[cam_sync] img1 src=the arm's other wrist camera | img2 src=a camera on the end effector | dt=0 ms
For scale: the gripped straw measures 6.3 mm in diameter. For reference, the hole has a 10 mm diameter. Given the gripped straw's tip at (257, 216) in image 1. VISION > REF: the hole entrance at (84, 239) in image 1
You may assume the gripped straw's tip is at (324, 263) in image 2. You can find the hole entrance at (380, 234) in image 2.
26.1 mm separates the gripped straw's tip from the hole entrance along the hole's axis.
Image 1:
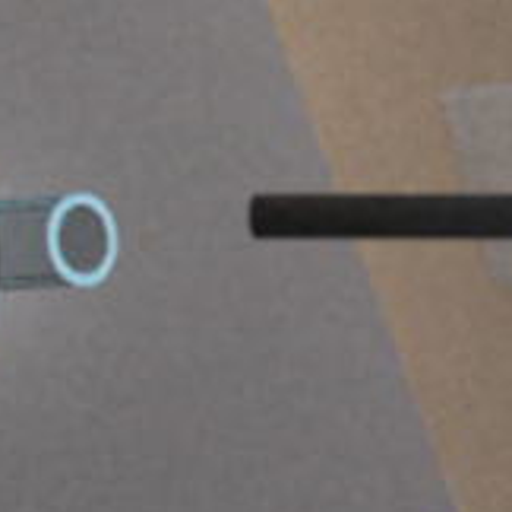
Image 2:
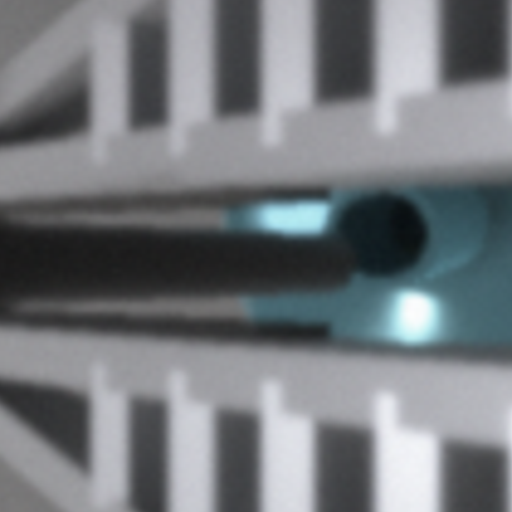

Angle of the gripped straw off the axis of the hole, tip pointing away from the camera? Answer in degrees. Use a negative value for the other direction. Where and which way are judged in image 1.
-7

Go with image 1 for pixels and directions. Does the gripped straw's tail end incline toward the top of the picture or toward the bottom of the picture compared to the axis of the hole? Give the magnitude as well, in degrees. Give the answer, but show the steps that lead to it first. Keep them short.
Tip at (257, 216)
30 mm back along its center line: (478, 216)
If it were straight, that would be at (471, 200)
The difference has a component of 16.3 px toward the bottom of the picture
At about 7.58 px/mm, that's 16.3 / 7.58 = 2.2 mm
Its tail end leans asin(2.2 / 30) = 4° that way, so its tip points toward the top of the picture
So: 4 deg down

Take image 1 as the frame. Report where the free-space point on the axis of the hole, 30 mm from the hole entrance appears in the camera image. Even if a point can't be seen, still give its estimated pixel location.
(285, 224)

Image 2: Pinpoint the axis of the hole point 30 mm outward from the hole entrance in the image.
(314, 251)

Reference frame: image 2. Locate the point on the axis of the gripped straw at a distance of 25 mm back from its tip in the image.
(220, 263)

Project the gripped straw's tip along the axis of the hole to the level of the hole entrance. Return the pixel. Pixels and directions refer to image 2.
(380, 247)

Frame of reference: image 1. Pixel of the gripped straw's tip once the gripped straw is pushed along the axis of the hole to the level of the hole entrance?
(83, 229)

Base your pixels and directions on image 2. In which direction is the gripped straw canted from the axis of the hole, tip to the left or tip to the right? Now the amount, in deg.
7 deg right

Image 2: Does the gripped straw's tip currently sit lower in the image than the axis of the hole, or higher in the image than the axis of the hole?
Lower

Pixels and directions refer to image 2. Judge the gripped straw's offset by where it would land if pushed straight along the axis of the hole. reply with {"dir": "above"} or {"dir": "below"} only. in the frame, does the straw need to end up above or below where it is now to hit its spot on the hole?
{"dir": "above"}

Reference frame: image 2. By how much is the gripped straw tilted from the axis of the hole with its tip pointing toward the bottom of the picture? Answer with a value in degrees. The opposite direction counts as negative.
4

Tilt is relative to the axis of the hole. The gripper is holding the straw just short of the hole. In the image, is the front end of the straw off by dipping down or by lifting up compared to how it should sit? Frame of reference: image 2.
down
